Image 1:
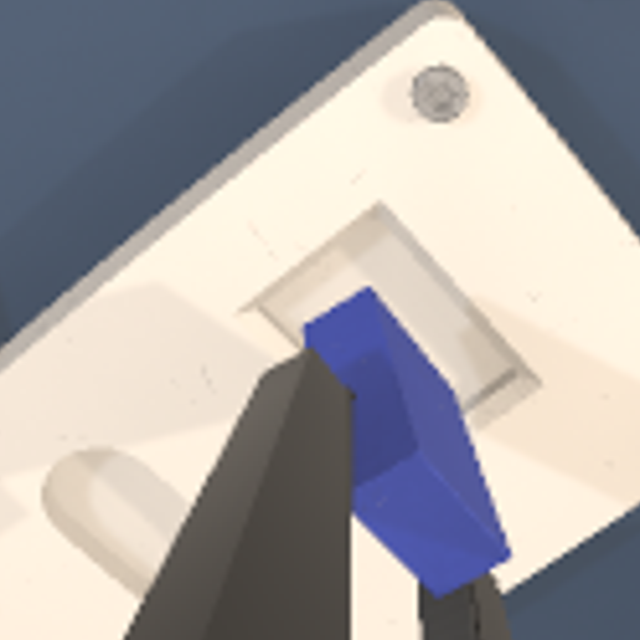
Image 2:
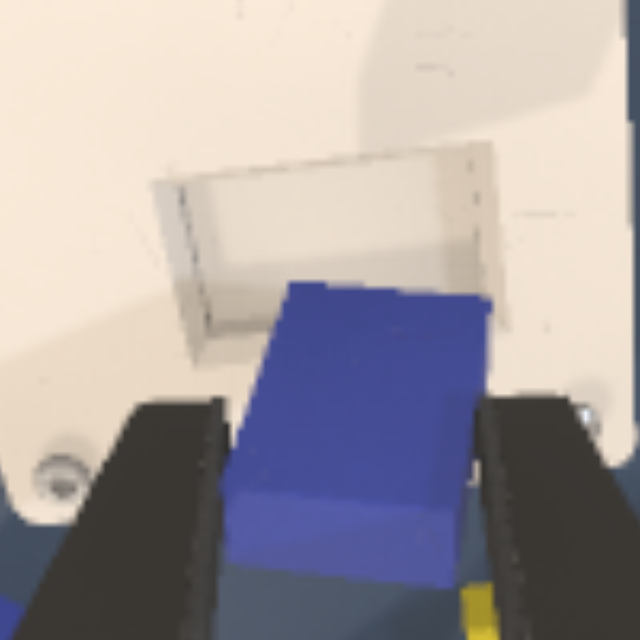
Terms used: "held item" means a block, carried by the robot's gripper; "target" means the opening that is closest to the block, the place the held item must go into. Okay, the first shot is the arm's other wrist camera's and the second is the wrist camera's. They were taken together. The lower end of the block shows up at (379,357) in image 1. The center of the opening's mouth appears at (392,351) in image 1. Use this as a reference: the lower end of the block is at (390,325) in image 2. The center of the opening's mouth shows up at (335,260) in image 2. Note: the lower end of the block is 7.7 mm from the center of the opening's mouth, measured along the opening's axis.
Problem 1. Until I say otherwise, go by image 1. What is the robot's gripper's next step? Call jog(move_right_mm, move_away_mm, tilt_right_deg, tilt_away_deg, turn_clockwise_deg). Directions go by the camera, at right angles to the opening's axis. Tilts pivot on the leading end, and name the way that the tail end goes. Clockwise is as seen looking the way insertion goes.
jog(1.2, 3.7, -5, -9, -6)
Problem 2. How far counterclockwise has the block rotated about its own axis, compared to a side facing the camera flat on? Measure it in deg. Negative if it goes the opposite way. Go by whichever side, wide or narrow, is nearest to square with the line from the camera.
19
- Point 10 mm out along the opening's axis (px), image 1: (399,404)
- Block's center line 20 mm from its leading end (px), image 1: (424,515)
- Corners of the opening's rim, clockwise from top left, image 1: (255,317), (378,222), (522,383), (404,466)
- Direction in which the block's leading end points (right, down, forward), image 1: [-0.16, -0.55, 0.82]
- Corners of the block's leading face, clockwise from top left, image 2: (290,278), (492,295), (488,371), (294,353)
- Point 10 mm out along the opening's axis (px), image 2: (337,340)
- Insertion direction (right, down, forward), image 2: [0.00, -0.52, 0.85]
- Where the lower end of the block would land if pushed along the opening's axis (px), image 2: (386,265)
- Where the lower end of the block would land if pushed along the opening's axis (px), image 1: (374,318)
